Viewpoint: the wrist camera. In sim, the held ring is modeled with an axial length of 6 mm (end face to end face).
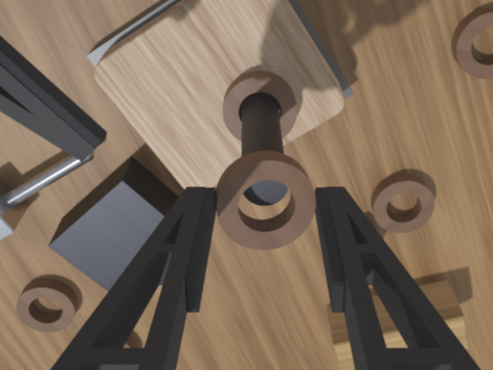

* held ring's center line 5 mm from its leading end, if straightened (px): (264, 206)
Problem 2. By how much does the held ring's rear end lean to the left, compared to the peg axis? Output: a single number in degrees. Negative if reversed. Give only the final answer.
-6
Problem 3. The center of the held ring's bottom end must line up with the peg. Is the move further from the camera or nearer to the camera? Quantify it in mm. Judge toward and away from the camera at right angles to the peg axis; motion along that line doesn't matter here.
nearer, 1.5 mm
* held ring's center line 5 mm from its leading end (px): (266, 204)
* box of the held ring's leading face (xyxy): [215, 150, 310, 236]
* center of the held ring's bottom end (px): (263, 194)
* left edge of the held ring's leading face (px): (215, 200)
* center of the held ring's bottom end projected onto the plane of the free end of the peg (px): (263, 191)
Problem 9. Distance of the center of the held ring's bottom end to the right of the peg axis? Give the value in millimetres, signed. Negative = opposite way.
-0.5
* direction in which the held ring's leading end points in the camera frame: [-0.13, -0.35, 0.93]
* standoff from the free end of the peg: 1.5 mm
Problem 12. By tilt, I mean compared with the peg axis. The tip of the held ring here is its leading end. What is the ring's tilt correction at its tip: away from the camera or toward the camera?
The tip needs 4° toward the camera.
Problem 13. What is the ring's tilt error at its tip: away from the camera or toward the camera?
The tip is off by 4° away from the camera.
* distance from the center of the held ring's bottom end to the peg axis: 1.6 mm
